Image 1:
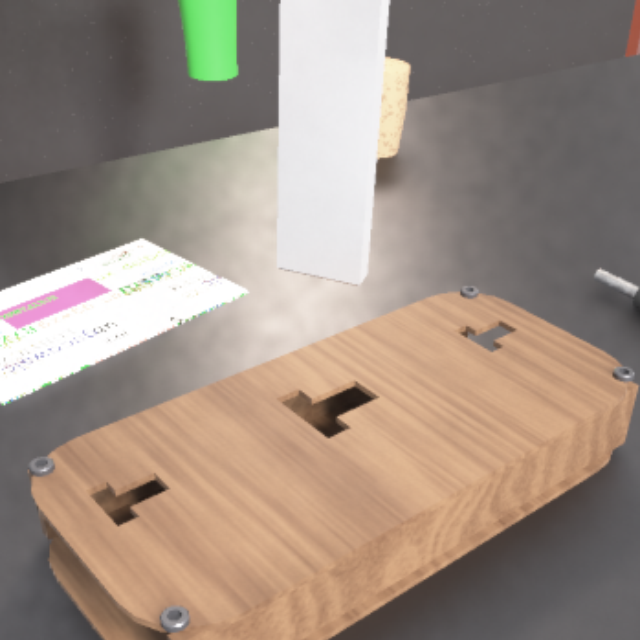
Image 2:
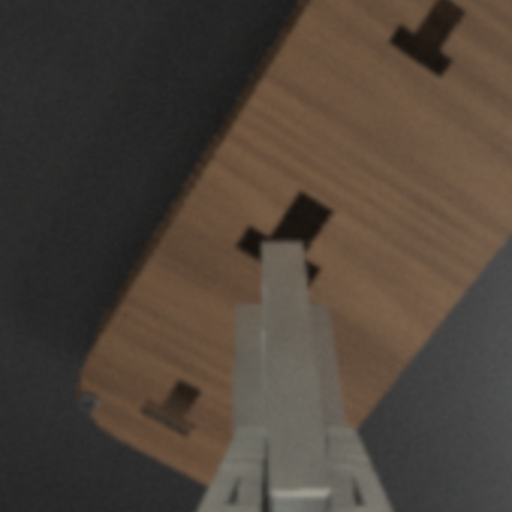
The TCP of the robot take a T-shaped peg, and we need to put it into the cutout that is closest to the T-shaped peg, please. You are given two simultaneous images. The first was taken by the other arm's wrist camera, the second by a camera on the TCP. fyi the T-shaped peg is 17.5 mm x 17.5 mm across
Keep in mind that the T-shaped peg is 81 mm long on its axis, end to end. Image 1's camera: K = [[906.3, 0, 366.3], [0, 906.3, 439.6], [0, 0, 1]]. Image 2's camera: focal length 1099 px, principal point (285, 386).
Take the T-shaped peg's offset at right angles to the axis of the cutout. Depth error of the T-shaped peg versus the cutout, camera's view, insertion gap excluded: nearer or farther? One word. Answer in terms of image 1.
farther
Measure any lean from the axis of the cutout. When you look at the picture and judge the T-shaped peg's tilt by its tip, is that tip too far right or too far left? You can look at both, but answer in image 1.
The tip is too far left.
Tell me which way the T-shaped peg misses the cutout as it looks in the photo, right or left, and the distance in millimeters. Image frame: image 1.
Left, 0.8 millimeters
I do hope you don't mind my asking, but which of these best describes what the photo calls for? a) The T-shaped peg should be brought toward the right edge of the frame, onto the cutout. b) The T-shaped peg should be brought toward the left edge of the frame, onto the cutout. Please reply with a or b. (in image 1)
a
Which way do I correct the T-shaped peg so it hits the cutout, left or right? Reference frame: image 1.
right
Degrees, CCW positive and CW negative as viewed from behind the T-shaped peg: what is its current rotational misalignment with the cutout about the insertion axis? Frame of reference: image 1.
32°
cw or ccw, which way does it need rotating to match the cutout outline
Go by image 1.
cw
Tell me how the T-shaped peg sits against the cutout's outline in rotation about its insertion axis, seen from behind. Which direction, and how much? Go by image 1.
Counterclockwise, 32 degrees
